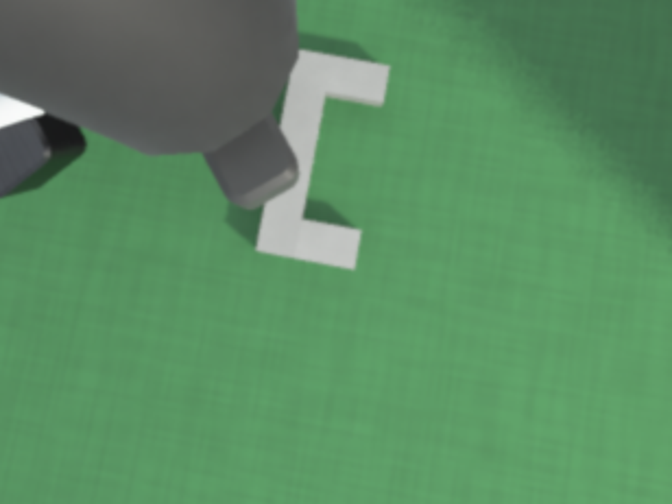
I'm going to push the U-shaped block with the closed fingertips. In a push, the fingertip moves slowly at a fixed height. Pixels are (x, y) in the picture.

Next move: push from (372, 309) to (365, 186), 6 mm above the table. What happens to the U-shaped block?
It slides along with almost no turn.
